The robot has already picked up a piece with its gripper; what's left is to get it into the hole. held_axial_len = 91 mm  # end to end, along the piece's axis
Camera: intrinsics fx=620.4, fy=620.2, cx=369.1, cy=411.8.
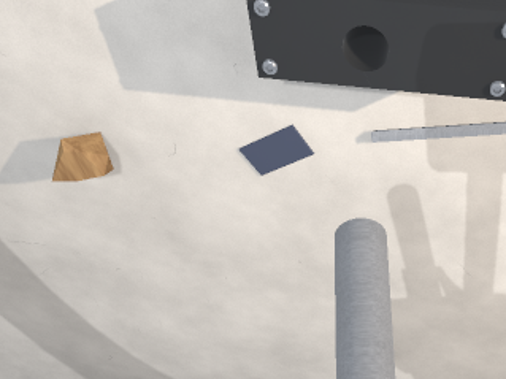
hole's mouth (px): (365, 49)
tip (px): (360, 233)
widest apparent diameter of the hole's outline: 48 px
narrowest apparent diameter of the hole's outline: 44 px
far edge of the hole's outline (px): (362, 70)
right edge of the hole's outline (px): (388, 54)
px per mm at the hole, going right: 2.7
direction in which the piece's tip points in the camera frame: [-0.03, -0.89, 0.45]
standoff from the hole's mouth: 88.4 mm
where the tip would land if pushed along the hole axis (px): (390, 50)
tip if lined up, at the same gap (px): (330, 231)

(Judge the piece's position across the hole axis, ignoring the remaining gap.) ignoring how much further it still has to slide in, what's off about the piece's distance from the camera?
it's too close

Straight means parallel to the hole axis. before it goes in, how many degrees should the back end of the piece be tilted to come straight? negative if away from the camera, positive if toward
-2°

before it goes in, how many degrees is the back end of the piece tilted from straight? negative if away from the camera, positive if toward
+2°

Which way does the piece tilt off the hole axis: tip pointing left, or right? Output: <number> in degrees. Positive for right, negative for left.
-9
